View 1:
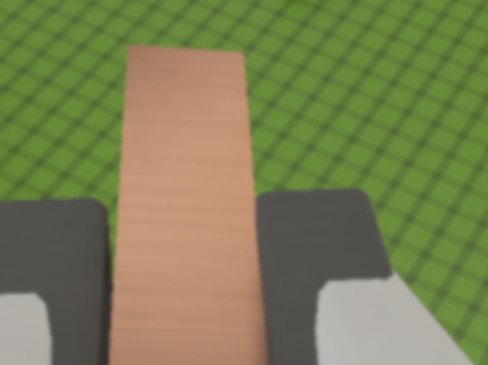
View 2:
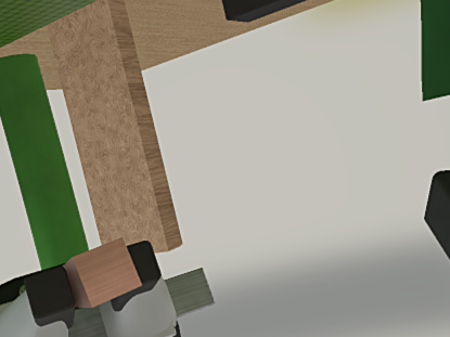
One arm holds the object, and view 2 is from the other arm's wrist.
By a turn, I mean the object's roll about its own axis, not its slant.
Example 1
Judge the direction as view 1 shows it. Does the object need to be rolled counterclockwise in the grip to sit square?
Yes

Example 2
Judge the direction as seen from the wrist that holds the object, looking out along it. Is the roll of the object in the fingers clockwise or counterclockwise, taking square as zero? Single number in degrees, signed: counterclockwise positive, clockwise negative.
-6

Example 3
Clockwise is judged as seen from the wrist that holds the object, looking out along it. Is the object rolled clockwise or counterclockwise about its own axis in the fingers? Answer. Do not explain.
Clockwise

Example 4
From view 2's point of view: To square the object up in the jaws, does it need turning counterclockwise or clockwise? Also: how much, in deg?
6° clockwise
